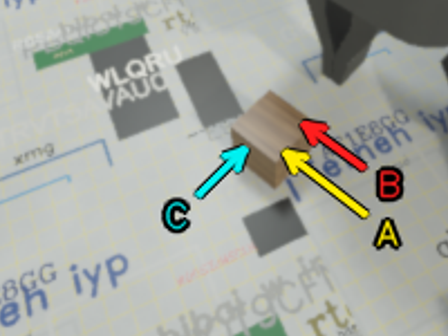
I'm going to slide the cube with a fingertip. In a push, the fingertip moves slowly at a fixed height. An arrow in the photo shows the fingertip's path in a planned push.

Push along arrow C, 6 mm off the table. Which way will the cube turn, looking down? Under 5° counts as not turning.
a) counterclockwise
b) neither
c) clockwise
c
